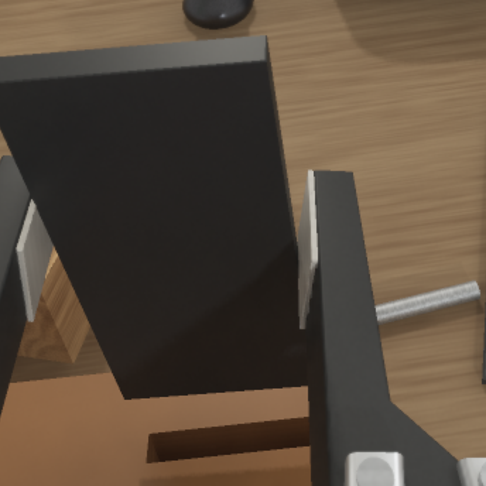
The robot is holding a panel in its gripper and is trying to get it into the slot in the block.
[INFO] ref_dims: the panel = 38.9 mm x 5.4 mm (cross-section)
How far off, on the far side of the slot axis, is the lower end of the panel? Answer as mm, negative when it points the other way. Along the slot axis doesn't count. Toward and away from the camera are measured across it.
5.6

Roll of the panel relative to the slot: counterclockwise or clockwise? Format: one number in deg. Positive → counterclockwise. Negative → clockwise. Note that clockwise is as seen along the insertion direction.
-2

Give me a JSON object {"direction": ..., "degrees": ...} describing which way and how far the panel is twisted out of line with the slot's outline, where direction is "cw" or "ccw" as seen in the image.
{"direction": "cw", "degrees": 2}

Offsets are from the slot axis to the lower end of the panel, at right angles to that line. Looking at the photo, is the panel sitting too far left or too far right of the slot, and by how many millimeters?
Too far left, 0.9 mm

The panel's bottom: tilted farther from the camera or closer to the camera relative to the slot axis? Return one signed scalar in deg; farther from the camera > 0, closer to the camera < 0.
3
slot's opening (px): (241, 438)
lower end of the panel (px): (220, 379)
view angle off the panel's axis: 28 degrees
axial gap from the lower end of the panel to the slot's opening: 14.1 mm
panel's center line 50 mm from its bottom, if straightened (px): (177, 222)
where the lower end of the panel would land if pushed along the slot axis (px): (230, 415)
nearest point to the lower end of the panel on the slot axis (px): (231, 403)
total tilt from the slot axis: 3 degrees
